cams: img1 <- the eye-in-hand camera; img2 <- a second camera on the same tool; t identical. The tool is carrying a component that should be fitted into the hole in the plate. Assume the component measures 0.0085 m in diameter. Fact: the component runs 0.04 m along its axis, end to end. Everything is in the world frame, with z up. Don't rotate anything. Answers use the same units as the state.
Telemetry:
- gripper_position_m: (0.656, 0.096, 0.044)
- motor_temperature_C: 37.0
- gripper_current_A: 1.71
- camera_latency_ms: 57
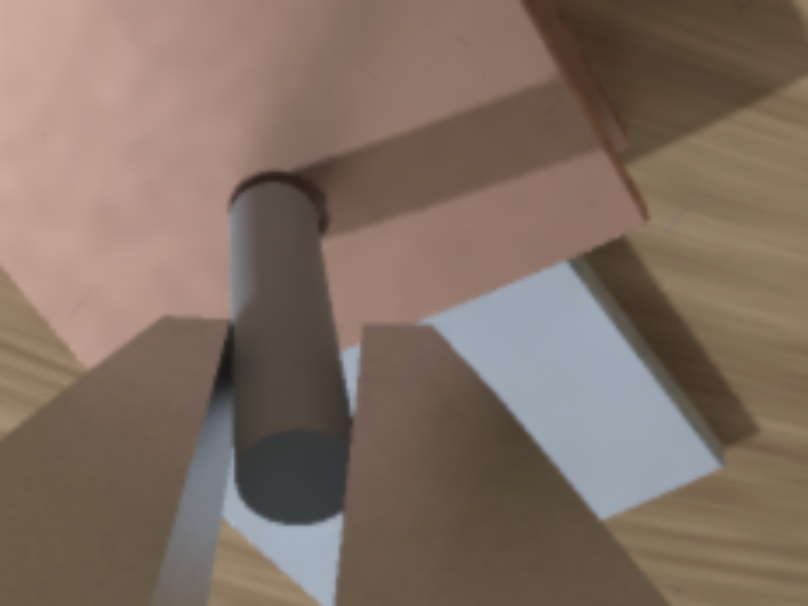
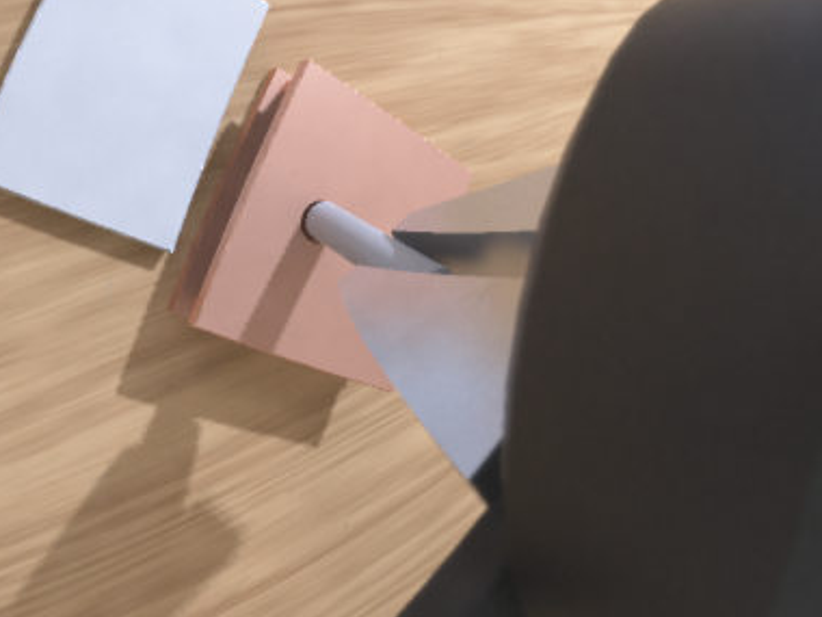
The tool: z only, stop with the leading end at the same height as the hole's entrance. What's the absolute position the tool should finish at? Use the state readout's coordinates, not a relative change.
(0.656, 0.096, 0.043)
